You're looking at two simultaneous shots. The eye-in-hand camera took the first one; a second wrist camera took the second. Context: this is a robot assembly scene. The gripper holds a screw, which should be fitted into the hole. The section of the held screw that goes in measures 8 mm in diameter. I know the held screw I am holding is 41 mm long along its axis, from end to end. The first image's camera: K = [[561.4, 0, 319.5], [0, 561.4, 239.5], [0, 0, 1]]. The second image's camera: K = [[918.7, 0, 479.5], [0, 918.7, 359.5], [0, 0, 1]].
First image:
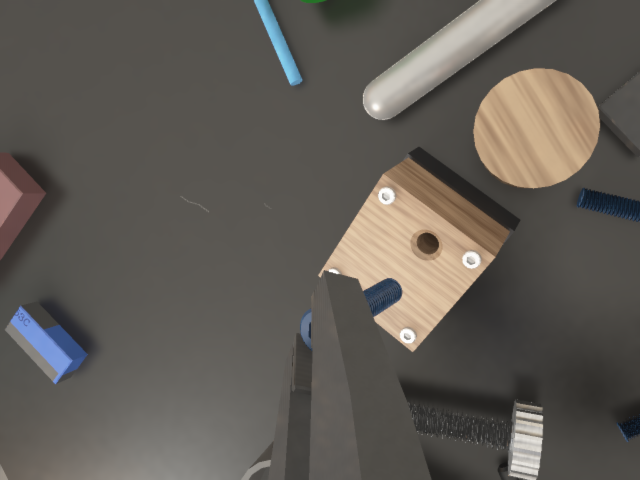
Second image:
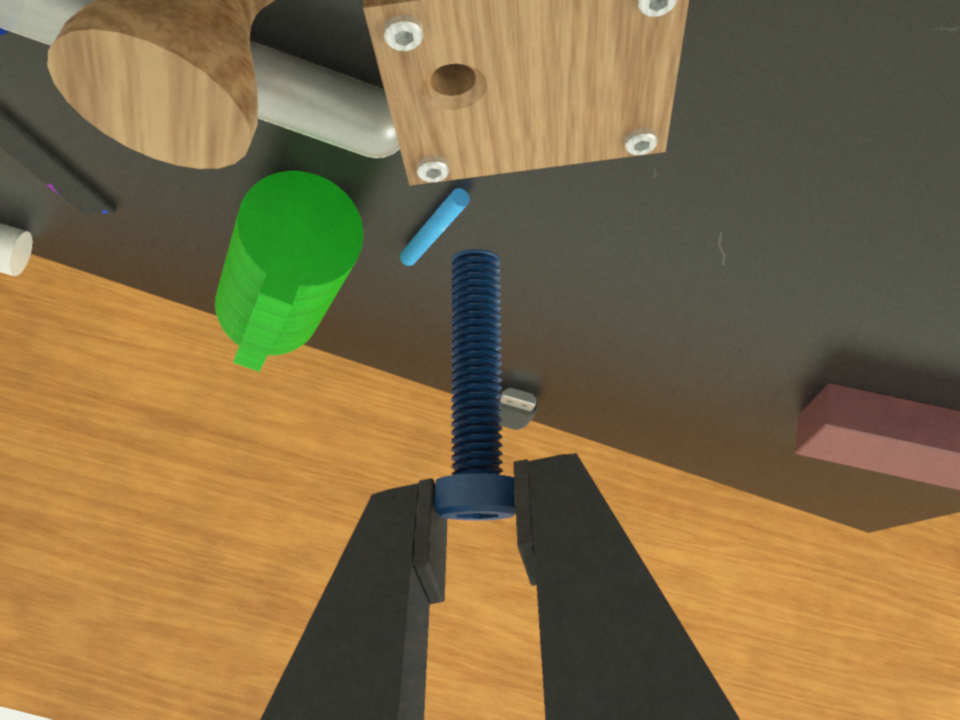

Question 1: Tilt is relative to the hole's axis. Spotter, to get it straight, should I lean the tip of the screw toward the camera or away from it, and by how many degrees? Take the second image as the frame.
Away from the camera, 8°

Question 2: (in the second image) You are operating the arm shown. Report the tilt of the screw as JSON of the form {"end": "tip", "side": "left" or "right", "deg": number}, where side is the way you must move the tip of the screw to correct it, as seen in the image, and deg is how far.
{"end": "tip", "side": "left", "deg": 5}

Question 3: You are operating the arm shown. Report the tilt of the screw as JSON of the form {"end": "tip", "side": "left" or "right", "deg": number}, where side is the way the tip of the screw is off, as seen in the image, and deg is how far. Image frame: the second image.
{"end": "tip", "side": "right", "deg": 5}

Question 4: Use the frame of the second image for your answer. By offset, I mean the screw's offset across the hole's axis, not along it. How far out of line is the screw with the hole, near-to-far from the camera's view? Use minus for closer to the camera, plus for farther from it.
-1.1 mm

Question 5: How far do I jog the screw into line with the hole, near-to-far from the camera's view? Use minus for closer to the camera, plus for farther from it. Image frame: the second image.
+1.1 mm
